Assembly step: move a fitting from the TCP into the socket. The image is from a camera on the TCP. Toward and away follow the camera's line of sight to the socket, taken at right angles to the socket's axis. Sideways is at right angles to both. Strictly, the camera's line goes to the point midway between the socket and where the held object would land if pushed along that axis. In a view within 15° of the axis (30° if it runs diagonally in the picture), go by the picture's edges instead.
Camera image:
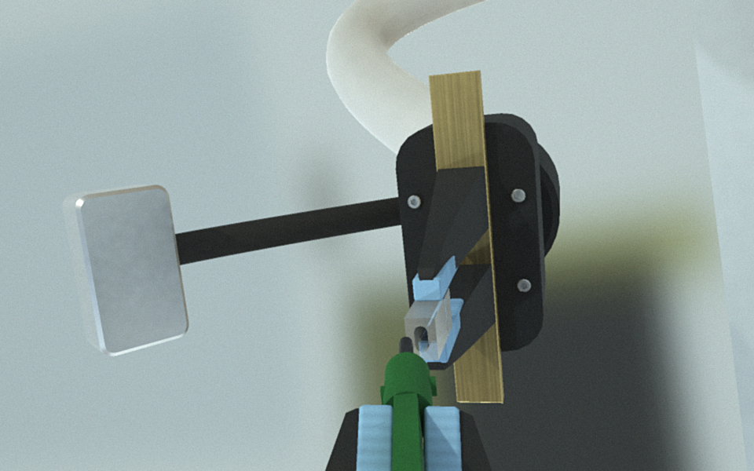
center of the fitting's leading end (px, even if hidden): [406, 347]
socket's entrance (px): [421, 339]
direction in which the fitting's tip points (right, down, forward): [0.03, -0.24, 0.97]

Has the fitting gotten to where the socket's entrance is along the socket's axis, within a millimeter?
no
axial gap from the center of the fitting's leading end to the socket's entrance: 10.4 mm
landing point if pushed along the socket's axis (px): [415, 331]
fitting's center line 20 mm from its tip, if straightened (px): [386, 386]

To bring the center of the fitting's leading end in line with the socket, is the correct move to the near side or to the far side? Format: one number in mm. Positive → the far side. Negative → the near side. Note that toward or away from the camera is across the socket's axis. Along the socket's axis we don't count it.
+1.2

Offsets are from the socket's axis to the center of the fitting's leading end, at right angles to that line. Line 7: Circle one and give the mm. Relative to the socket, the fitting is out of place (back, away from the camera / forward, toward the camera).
Forward, toward the camera, 1.2 mm

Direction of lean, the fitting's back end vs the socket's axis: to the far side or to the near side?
near side

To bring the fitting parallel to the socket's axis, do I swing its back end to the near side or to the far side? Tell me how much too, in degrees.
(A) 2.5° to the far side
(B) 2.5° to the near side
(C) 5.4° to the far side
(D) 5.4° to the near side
C

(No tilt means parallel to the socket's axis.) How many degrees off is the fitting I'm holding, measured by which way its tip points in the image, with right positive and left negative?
-11.1°

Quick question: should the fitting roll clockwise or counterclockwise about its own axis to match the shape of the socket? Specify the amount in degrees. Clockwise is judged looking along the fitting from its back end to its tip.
clockwise, 1.0°

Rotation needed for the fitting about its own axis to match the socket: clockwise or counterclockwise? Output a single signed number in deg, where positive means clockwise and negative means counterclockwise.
+1.0

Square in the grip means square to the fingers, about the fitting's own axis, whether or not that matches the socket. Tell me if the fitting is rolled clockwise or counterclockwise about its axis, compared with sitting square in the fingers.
counterclockwise
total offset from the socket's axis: 2.4 mm
